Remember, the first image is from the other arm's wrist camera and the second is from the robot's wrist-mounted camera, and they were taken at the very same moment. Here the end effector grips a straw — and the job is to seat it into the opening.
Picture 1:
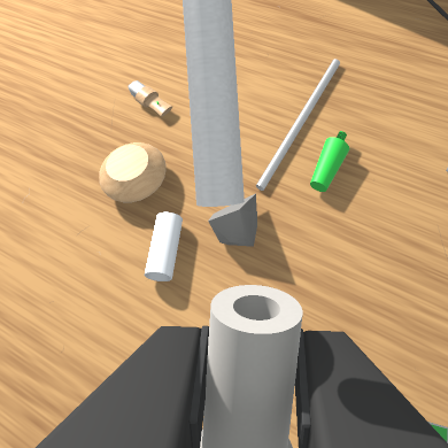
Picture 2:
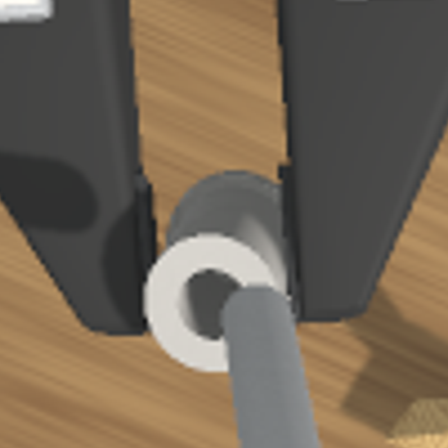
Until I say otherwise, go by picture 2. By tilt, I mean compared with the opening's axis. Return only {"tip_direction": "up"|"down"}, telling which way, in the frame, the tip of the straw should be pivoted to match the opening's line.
{"tip_direction": "down"}

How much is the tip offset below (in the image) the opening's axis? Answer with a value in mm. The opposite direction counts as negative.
-4

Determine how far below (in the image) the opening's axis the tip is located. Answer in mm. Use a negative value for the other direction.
-4

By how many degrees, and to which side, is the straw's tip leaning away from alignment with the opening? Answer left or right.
9 degrees, left

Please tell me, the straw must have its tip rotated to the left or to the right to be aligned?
To the right.

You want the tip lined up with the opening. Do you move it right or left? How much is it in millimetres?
Left, 7 mm

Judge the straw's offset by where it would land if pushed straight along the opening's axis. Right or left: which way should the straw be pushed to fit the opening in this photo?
It should be pushed to the left.
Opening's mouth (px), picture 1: (256, 307)
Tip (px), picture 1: (220, 203)
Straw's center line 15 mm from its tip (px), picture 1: (214, 112)
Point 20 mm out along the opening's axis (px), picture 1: (265, 202)
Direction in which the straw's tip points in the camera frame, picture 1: [0.06, 1.00, 0.04]
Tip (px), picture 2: (257, 317)
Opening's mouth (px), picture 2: (212, 304)
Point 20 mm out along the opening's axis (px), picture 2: (193, 348)
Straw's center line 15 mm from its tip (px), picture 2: (267, 376)
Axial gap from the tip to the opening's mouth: 20 mm
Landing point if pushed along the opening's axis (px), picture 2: (271, 276)
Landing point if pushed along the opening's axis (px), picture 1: (213, 312)

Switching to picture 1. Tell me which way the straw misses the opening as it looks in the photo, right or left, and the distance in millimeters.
Left, 8 millimeters

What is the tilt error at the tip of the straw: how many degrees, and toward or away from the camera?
10° toward the camera

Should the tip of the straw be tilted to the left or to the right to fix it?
The tip should be tilted to the left.

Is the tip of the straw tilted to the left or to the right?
The tip is tilted to the right.
